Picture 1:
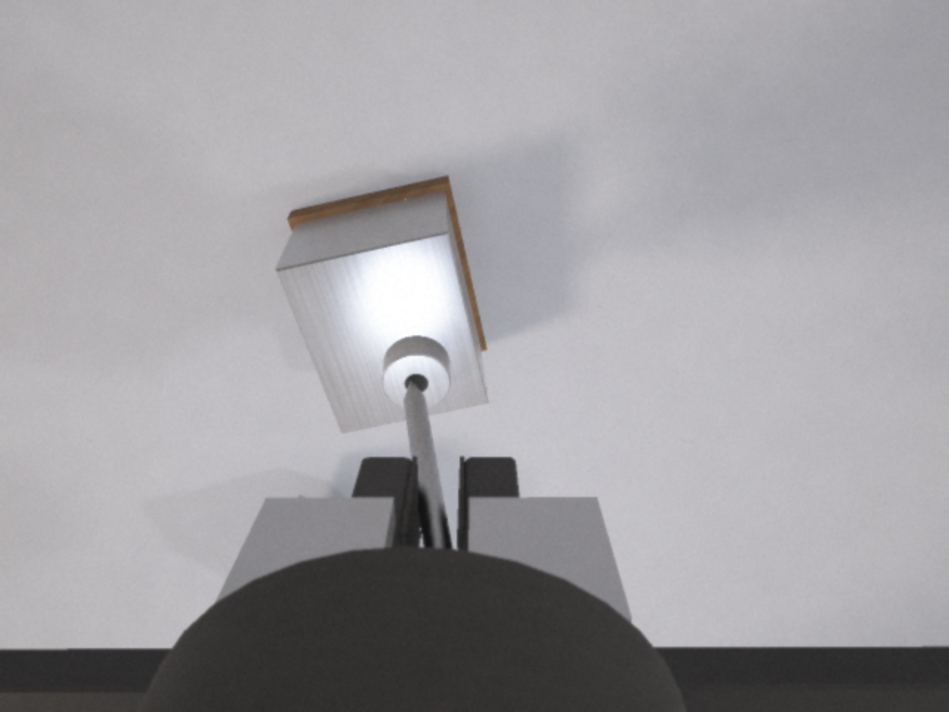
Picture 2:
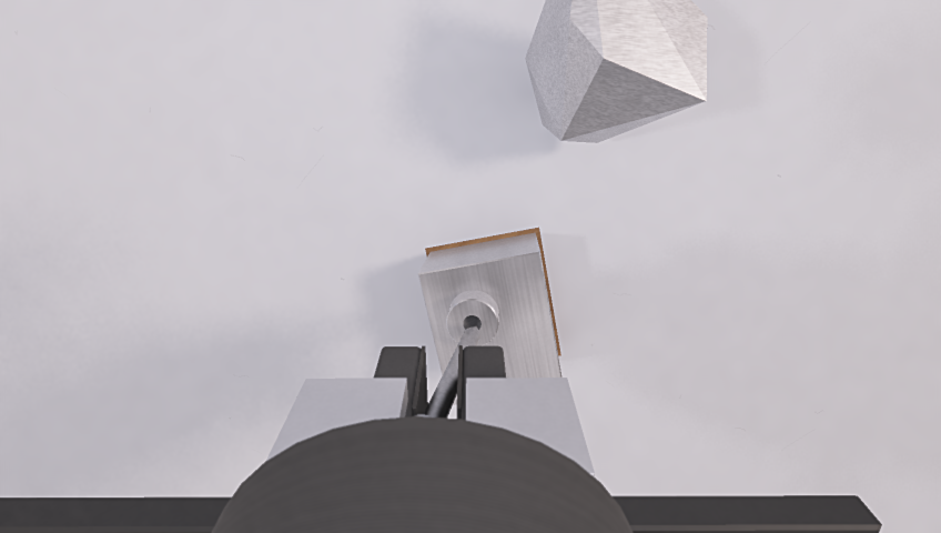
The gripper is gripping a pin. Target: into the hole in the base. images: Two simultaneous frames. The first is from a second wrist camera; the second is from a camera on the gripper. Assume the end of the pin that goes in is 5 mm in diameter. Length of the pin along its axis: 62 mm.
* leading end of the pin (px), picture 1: (411, 381)
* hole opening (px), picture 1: (416, 383)
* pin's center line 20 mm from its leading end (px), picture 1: (420, 436)
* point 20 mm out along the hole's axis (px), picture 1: (415, 438)
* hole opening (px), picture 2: (472, 323)
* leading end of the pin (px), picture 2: (475, 326)
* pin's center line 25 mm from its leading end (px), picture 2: (460, 360)
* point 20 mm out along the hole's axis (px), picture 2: (467, 351)
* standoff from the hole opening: 0 mm
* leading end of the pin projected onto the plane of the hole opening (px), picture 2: (475, 326)
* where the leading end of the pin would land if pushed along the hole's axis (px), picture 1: (411, 381)
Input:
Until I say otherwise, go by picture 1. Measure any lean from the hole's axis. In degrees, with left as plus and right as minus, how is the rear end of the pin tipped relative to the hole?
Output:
-6°
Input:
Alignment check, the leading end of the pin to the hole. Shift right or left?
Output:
right
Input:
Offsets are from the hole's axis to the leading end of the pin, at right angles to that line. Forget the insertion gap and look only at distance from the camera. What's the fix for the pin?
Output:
Move it away from the camera.
